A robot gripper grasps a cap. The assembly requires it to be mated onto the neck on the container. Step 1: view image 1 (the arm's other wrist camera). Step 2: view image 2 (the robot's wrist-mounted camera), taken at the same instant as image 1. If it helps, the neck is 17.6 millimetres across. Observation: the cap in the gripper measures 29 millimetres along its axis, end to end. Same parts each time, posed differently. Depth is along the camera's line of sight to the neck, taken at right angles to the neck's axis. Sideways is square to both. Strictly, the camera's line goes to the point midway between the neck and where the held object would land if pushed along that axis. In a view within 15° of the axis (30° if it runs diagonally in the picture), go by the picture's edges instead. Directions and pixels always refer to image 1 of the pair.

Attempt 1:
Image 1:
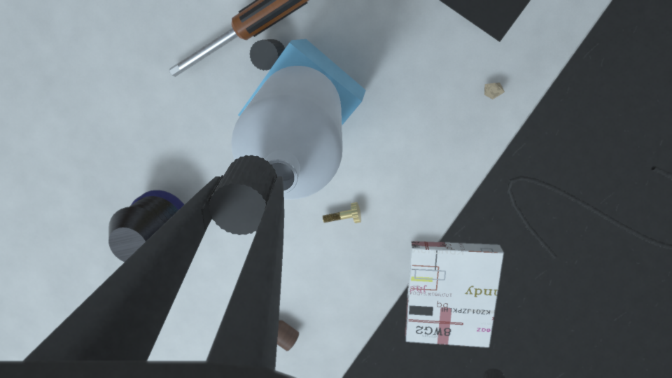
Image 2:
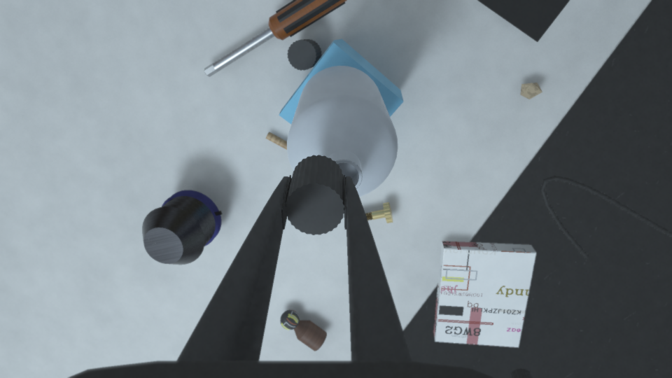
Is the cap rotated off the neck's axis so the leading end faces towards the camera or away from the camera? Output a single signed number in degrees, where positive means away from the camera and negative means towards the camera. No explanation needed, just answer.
0
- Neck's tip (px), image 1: (278, 177)

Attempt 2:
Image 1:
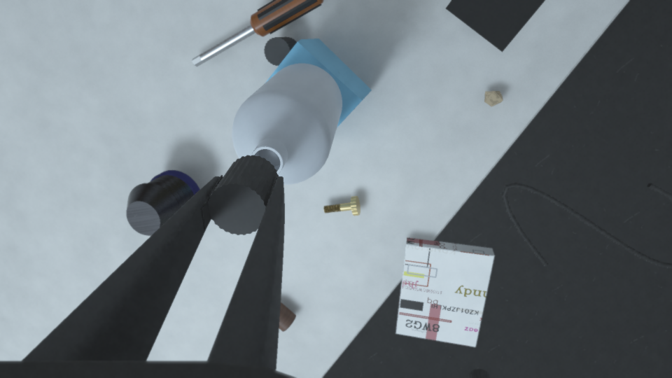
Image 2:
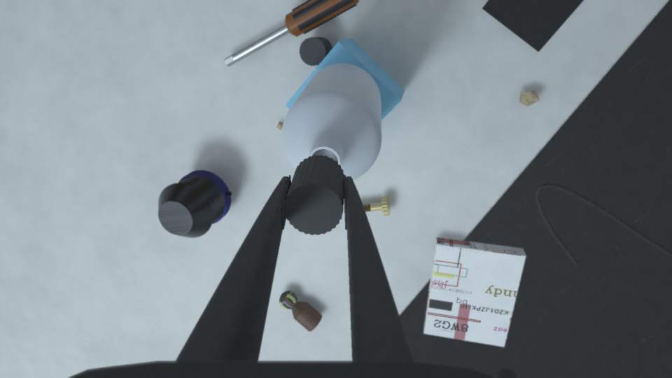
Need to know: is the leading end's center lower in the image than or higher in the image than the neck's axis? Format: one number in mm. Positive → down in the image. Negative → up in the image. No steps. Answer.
-3.5
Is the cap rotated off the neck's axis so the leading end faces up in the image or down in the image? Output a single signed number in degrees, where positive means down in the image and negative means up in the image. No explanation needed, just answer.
0
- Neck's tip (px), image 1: (266, 162)

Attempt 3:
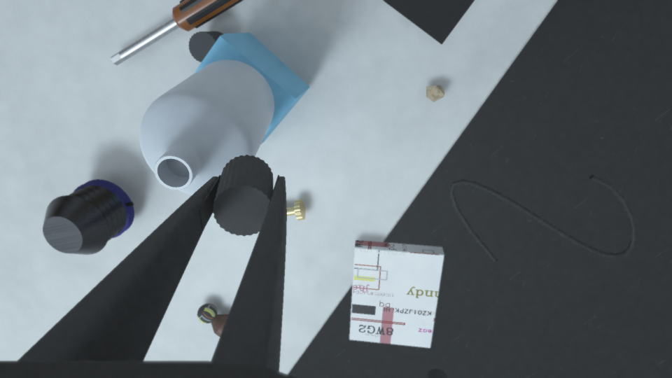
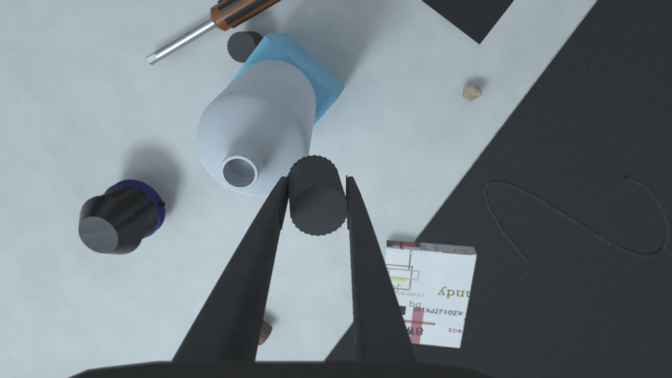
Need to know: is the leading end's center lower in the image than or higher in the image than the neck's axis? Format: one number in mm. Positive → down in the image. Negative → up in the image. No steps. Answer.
+1.7
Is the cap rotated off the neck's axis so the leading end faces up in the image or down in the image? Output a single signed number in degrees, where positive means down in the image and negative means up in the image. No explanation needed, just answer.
-1
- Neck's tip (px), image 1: (173, 173)

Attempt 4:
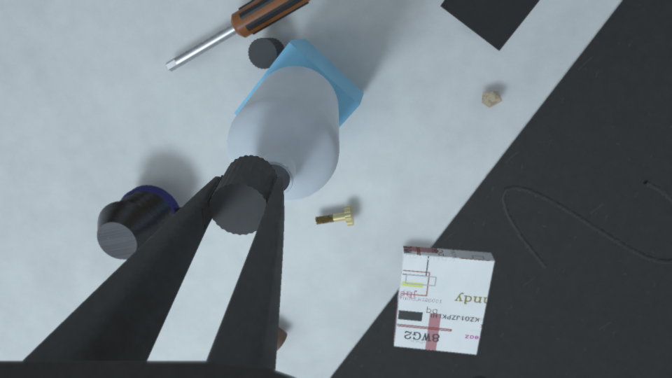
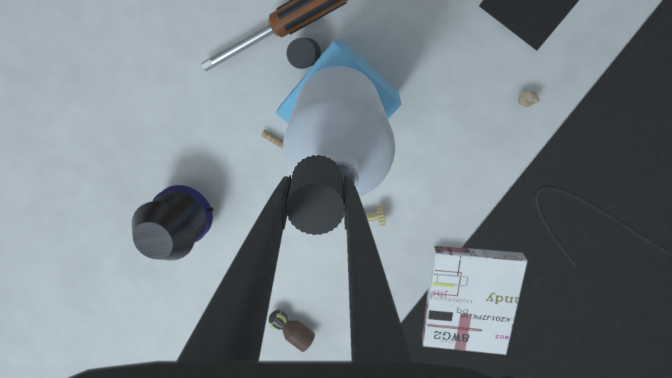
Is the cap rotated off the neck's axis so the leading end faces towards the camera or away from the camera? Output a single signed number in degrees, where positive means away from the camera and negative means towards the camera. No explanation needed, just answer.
0
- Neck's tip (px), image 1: (274, 179)

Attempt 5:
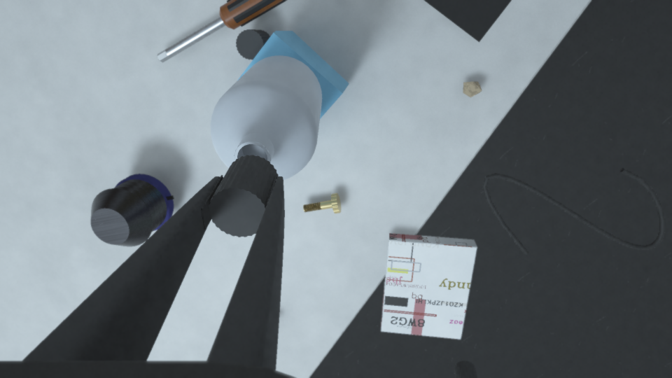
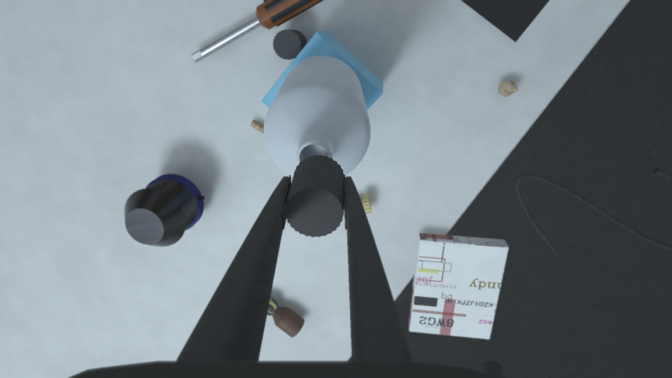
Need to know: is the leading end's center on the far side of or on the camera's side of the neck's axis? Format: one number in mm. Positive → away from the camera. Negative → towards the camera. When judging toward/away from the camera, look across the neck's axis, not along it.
+1.9
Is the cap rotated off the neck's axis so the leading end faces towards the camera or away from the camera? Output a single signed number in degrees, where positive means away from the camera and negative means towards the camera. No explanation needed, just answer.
-4
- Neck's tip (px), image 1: (252, 158)

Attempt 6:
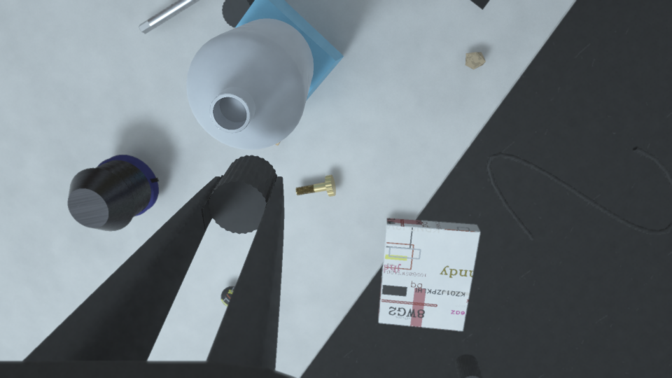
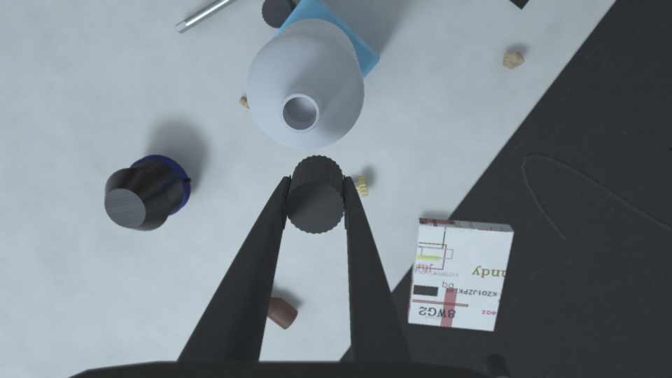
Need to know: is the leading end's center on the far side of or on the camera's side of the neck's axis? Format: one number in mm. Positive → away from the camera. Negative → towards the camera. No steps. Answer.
+20.7
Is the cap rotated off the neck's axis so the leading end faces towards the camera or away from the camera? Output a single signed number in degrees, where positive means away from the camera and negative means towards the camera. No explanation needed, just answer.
+1
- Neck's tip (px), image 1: (229, 113)
